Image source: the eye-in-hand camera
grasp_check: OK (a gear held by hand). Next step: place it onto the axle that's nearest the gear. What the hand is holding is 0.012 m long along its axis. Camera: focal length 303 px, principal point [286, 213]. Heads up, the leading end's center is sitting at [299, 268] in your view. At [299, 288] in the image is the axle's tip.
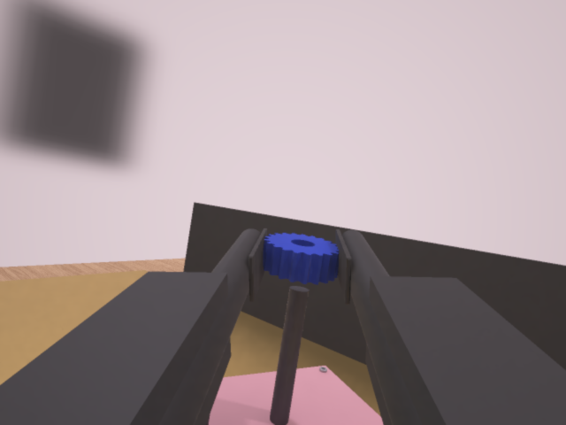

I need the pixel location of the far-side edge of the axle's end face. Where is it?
[299, 286]

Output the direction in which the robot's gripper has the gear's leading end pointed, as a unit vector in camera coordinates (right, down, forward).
[-0.14, 0.98, 0.16]

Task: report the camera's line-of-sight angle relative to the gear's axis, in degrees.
71

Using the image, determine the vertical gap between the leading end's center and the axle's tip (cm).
1.07

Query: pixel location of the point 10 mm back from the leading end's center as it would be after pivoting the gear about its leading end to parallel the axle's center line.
[302, 246]

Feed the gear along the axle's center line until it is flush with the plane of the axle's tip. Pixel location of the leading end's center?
[295, 293]

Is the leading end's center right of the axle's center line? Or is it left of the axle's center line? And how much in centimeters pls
0.15 cm left

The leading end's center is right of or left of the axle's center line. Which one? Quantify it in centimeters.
0.15 cm left

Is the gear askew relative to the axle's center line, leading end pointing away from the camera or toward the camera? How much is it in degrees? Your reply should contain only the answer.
9° away

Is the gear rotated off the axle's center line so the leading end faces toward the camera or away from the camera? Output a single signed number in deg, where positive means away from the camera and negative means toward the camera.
9

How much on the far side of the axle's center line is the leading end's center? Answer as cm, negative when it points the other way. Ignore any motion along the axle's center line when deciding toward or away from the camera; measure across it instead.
-0.90

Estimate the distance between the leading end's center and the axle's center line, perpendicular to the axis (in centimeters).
0.91
